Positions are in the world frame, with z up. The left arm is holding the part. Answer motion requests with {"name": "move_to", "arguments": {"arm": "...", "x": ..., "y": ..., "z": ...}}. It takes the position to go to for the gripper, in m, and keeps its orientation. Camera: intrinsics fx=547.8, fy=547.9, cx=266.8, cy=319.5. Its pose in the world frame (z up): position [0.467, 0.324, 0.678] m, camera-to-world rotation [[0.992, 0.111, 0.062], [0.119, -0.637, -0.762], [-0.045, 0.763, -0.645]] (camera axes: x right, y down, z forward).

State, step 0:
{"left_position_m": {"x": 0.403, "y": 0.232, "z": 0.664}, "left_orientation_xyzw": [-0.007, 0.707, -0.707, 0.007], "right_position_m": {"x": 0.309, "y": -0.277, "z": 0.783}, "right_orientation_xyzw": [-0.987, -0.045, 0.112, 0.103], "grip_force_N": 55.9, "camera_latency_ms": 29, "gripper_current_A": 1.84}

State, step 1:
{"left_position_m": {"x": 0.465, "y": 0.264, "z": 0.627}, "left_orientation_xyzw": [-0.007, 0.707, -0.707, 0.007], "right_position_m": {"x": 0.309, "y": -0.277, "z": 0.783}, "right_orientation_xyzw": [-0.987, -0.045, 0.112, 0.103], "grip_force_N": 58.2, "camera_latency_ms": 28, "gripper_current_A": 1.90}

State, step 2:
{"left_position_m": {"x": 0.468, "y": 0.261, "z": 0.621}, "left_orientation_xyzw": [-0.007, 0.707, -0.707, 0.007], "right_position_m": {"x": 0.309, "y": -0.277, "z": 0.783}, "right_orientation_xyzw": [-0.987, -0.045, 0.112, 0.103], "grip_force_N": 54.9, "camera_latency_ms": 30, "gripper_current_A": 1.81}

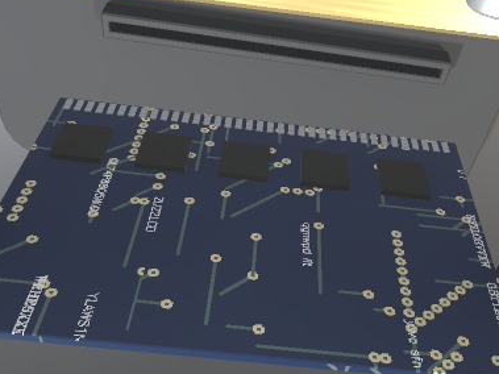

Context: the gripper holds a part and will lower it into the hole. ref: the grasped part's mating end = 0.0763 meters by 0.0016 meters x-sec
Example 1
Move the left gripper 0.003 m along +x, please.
{"name": "move_to", "arguments": {"arm": "left", "x": 0.471, "y": 0.261, "z": 0.621}}

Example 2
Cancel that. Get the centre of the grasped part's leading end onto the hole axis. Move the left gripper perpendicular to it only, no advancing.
{"name": "move_to", "arguments": {"arm": "left", "x": 0.470, "y": 0.262, "z": 0.621}}
